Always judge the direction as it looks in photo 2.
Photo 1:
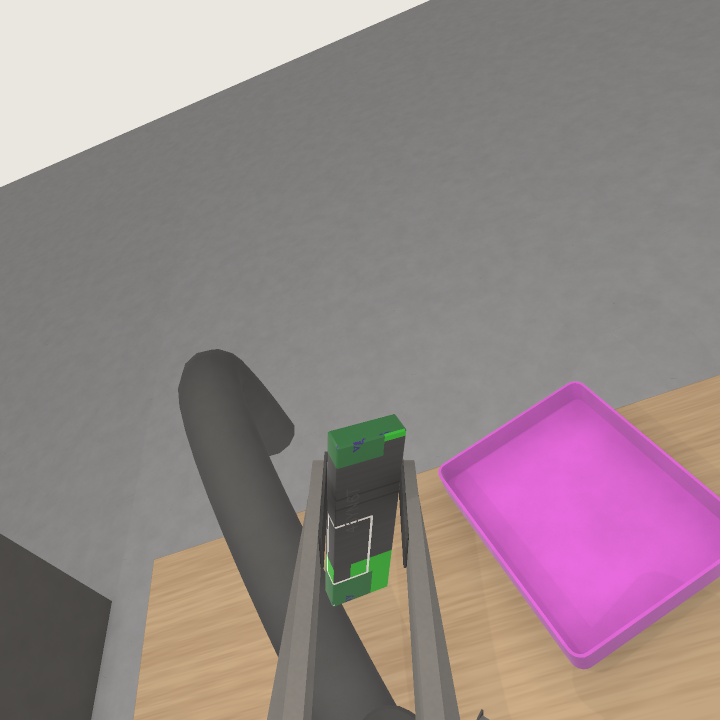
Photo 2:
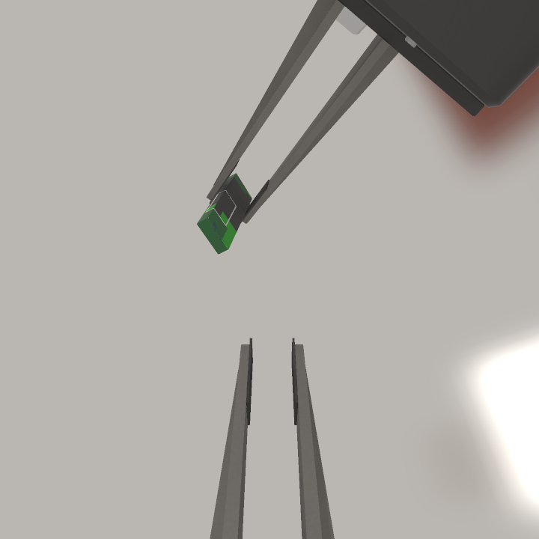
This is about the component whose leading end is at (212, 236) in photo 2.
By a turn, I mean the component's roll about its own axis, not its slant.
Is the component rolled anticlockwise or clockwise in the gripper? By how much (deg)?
clockwise, 24 degrees
